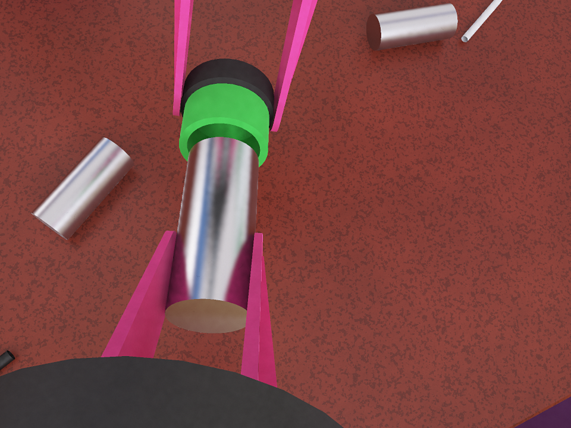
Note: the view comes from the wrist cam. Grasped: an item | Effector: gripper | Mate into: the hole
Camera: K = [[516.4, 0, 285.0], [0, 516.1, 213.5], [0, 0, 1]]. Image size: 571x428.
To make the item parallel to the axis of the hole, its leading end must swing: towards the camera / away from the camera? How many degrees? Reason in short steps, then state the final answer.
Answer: If it were straight, the item would be seen about 50° from end-on
It's seen about 50° from end-on
Its rear end leans 50 - 50 = 0°
So: 0°
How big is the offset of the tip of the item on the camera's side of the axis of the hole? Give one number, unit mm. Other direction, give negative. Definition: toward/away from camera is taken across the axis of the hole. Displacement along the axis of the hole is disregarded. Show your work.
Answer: Leading end at (223, 161), hole at (223, 148)
Gap along the axis ≈ 5.4 mm
Pushed straight in, it lands at (225, 148)
Its miss has a component of 0.4 px towards the camera
Scale that way ≈ 1.98 px/mm
Offset = 0.4 / 1.98 = 0.2 mm
So: 0.2
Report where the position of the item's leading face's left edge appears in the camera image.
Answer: (188, 157)
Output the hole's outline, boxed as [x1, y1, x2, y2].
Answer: [187, 123, 260, 171]
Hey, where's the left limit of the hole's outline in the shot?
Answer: (187, 144)
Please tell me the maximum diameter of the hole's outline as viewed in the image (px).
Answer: 73 px
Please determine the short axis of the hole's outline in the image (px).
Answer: 48 px
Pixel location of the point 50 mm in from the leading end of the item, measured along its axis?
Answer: (210, 301)
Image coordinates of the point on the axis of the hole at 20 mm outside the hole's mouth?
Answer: (218, 197)
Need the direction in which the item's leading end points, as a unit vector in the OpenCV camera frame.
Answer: [0.01, -0.82, 0.57]
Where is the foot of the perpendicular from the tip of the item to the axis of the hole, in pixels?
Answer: (222, 161)
